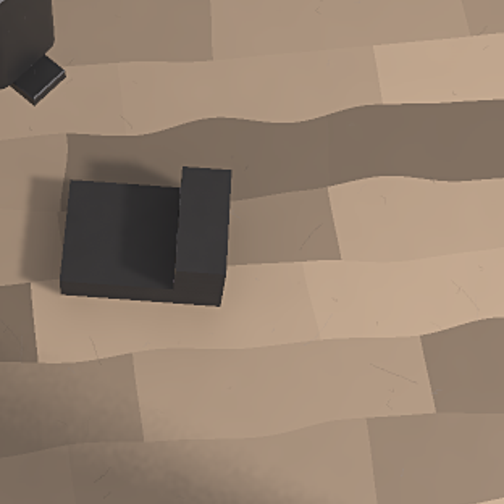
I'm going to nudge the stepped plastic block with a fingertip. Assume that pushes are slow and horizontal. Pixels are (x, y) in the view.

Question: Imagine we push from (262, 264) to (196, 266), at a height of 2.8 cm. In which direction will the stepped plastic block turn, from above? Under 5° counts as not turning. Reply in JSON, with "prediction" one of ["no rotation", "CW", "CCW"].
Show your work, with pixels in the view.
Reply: In the view, it goes mostly left.
The center of mass is at (160, 239). Projected to the push's height, it's at (161, 227).
The push's line passes below the center of mass.
Pushing left, below the center of mass, turns it clockwise.
Answer: {"prediction": "CW"}
